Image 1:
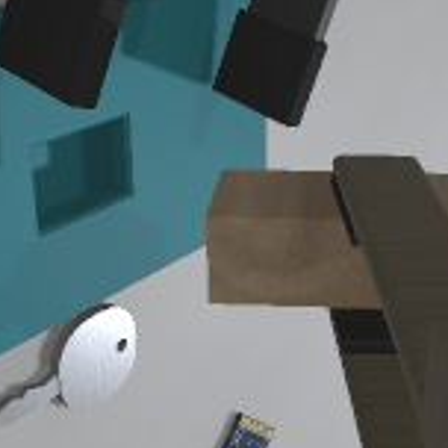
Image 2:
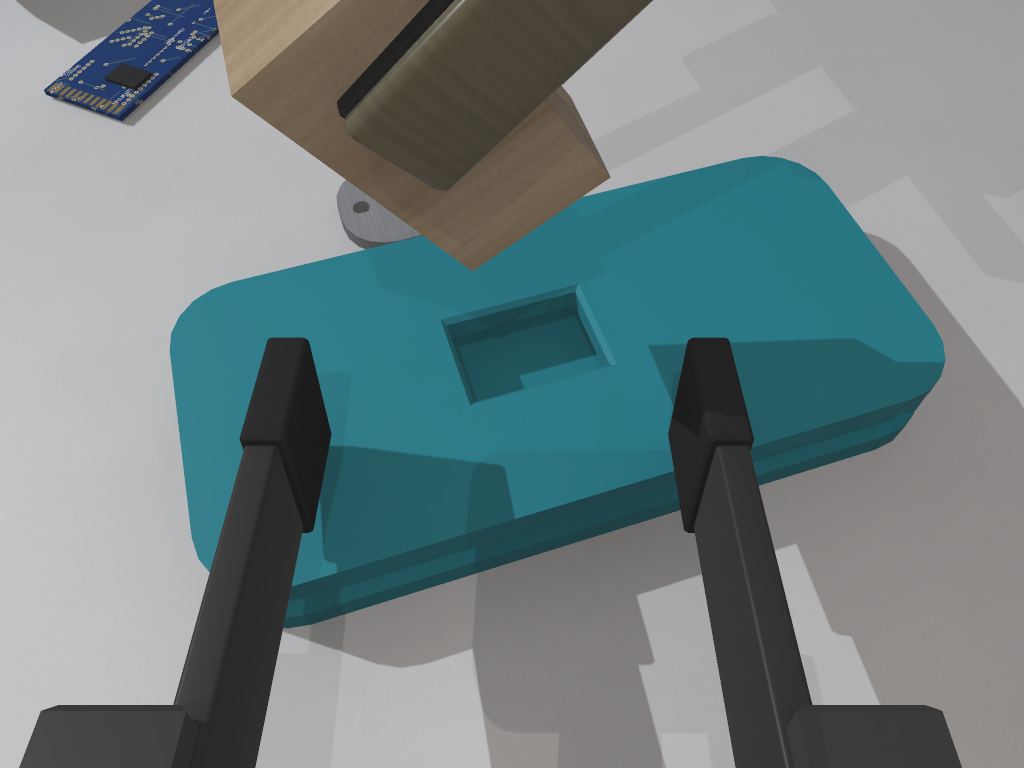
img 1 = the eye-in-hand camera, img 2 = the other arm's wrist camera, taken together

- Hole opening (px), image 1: (85, 172)
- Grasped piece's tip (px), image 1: (215, 233)
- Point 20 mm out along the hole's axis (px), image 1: (154, 197)
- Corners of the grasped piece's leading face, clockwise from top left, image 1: (222, 168), (224, 247), (208, 303), (205, 216)
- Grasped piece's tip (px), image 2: (522, 184)
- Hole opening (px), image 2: (526, 341)
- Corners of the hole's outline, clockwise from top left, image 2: (446, 322), (575, 288), (610, 362), (473, 399)
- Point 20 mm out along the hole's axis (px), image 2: (526, 269)
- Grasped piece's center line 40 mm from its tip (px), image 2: (340, 12)
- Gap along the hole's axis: 36 mm
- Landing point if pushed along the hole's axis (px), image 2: (523, 329)
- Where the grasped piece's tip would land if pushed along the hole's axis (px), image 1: (85, 186)
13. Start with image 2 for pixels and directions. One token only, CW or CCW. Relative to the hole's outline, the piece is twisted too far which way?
CW
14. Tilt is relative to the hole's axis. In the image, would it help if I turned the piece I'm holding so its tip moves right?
No
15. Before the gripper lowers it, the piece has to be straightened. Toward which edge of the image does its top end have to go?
Right
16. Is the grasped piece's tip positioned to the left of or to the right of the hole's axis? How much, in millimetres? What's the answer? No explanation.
Left, 1 mm
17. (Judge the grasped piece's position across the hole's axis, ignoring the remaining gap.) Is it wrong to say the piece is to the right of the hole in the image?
Yes
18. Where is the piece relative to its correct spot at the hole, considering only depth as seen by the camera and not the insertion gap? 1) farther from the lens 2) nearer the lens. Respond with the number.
1
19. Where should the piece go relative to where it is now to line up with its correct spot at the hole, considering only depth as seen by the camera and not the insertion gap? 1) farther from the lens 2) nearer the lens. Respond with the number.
2
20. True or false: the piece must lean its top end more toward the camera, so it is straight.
False
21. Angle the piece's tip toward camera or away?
toward
